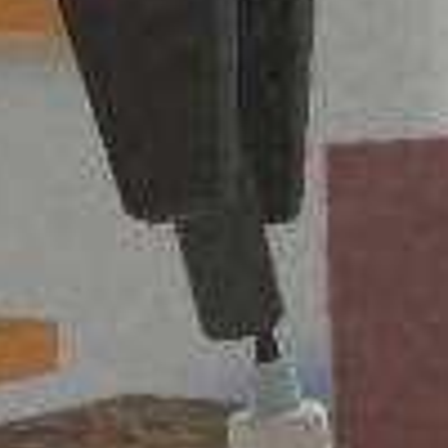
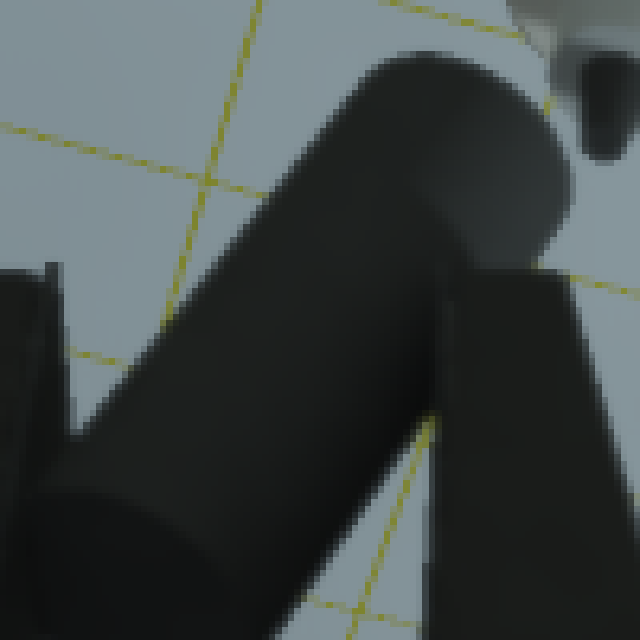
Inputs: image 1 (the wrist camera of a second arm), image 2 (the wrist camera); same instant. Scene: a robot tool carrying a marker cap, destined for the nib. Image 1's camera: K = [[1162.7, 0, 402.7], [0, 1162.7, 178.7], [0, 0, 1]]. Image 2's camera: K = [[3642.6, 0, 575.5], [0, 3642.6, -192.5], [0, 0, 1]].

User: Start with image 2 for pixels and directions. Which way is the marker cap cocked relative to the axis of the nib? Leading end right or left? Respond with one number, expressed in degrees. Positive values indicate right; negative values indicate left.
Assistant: +15

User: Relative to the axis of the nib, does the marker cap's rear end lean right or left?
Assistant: Left
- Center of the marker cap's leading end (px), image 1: (244, 323)
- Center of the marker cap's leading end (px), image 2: (462, 152)
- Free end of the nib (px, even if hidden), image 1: (264, 326)
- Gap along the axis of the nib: 1.7 mm
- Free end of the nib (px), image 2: (602, 144)
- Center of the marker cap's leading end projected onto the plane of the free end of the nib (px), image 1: (246, 334)
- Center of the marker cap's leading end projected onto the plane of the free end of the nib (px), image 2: (468, 130)
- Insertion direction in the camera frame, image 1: [0.14, 0.99, 0.01]
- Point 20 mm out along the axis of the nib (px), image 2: (536, 429)
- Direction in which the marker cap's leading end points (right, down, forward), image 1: [0.19, 0.94, 0.27]
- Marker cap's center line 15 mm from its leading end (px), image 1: (219, 223)

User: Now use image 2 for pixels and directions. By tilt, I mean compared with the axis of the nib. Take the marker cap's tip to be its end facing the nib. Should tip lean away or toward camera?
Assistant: away
